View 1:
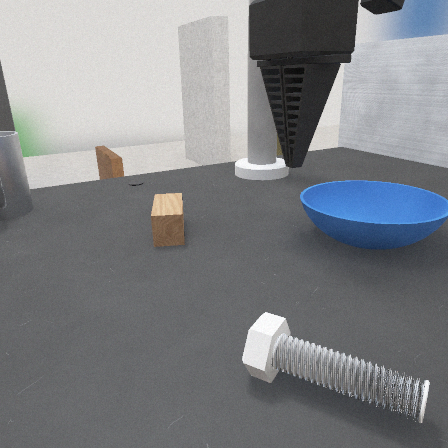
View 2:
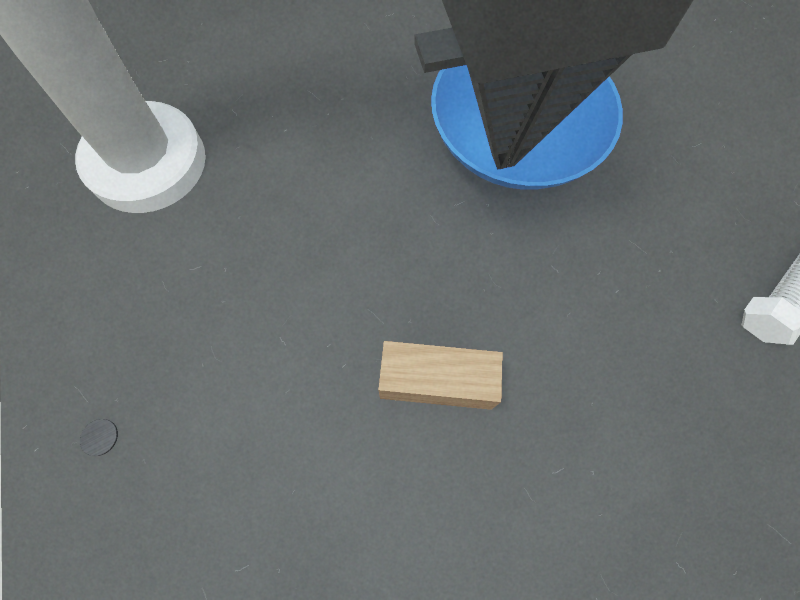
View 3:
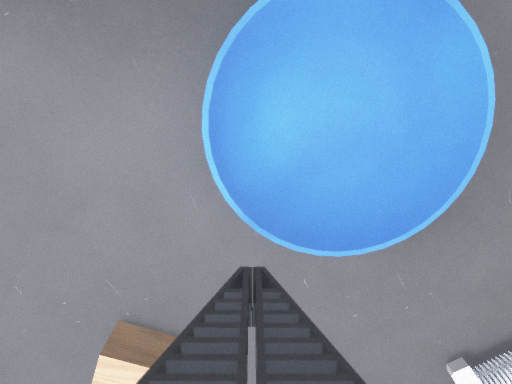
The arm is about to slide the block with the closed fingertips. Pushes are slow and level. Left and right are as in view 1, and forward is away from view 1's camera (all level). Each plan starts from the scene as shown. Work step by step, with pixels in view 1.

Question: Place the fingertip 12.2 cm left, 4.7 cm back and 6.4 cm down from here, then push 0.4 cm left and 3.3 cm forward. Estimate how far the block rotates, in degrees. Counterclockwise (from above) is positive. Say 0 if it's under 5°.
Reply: Center of mass: [168, 217]
Path: [168, 248] to [168, 234]
The line of the push goes through the center of mass.
That leaves almost no lever to turn it.
Answer: 0

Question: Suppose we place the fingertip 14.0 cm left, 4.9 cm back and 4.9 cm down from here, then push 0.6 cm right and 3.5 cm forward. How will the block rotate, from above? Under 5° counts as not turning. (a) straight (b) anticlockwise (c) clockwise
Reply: Center of mass: [168, 217]
Path: [147, 235] to [160, 221]
The line of the push goes through the center of mass.
That leaves almost no lever to turn it.
Answer: a
